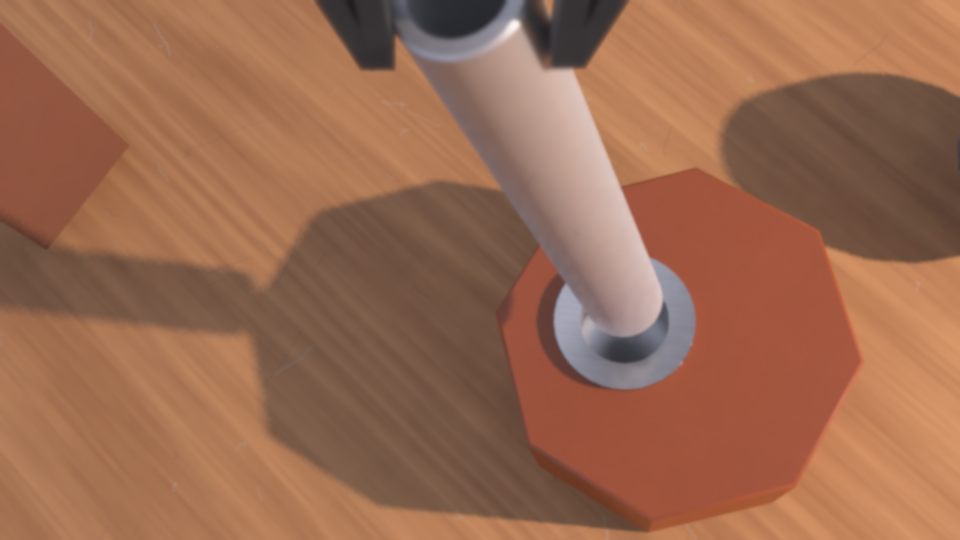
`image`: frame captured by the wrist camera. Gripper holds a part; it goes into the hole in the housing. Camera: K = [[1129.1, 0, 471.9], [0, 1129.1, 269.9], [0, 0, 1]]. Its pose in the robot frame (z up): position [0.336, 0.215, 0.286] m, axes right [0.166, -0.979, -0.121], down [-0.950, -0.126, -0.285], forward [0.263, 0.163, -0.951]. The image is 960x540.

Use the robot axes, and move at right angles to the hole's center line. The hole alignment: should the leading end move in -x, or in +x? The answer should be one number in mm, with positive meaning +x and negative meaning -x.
-0.9
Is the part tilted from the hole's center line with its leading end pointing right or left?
Right
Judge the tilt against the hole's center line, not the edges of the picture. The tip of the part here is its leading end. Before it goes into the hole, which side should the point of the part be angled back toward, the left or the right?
It should be angled back toward the left.
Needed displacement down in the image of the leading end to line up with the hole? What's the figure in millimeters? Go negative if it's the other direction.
+0.9
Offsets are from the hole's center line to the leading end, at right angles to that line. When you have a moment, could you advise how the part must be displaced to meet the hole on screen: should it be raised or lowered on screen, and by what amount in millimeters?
Lowered, 0.9 mm
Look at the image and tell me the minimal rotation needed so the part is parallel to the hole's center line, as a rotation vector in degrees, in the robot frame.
[8, 1, 0]
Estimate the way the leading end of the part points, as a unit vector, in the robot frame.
[0.02, -0.14, -0.99]
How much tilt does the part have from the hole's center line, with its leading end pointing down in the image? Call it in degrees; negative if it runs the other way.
+0.4
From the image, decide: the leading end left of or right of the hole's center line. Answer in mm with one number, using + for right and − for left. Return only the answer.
-0.2
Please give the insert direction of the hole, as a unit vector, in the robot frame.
[0.00, 0.00, -1.00]
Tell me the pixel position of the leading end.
x=623, y=299
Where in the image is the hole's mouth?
x=624, y=319
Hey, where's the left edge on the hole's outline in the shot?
x=579, y=321
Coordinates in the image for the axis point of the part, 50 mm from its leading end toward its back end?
x=584, y=227
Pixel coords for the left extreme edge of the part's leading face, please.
x=585, y=302
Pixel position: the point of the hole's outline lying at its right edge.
x=669, y=318
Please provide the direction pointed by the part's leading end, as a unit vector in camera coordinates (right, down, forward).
[0.26, 0.28, 0.92]
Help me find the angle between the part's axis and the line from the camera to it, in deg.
17.1°
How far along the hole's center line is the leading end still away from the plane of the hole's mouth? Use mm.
Hard to tell when looking along the axis: about 0 to 19 mm. A look from the side would settle it.
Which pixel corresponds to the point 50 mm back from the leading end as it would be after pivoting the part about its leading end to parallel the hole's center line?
x=625, y=226
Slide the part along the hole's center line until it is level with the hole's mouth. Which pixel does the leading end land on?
x=623, y=316
